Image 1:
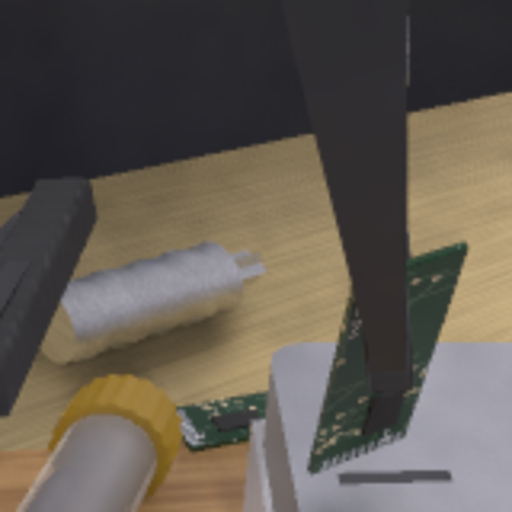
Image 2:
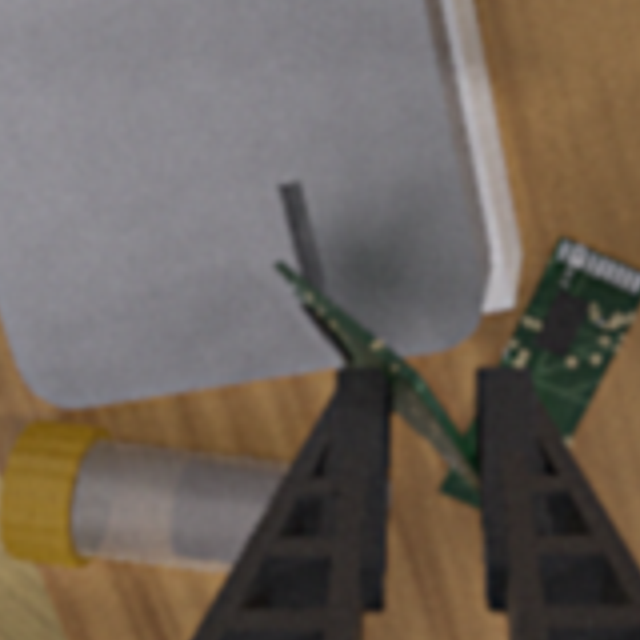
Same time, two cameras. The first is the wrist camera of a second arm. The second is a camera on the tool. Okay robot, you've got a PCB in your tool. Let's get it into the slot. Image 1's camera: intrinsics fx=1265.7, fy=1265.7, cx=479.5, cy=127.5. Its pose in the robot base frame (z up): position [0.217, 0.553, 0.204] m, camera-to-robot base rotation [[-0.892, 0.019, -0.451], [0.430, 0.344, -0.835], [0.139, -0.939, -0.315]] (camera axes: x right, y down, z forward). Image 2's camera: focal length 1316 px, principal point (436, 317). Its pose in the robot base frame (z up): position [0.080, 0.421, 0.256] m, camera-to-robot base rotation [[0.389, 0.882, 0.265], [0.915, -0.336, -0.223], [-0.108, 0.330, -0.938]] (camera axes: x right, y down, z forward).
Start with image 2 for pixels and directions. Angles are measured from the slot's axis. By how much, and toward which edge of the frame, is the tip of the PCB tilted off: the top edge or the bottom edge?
4° toward the bottom edge
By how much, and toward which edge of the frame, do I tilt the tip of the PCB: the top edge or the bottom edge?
4° toward the top edge
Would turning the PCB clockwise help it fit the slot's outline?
Yes.
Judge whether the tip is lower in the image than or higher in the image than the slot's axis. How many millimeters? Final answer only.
8.4 mm lower
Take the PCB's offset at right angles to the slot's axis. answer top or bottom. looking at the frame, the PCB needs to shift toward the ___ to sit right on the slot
top
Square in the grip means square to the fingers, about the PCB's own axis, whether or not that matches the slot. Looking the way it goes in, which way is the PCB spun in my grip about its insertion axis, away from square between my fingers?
Counterclockwise
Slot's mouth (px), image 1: (395, 477)
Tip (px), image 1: (356, 453)
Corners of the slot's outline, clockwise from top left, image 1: (337, 472), (448, 469), (453, 481), (339, 484)
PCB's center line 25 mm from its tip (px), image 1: (376, 386)
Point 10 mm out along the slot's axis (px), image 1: (401, 434)
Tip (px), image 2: (312, 312)
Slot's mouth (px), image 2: (306, 251)
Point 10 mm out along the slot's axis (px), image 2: (293, 269)
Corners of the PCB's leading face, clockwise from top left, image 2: (272, 265), (280, 258), (351, 358), (343, 364)
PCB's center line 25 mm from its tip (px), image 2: (360, 354)
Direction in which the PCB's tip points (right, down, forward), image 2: [-0.36, -0.24, 0.90]
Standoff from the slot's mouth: 5.9 mm
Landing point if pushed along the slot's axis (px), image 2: (319, 300)
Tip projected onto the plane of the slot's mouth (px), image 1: (353, 479)
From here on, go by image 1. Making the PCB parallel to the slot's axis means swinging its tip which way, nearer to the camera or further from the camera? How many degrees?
27° nearer
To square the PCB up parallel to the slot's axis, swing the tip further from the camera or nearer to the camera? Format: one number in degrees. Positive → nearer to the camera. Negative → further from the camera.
27
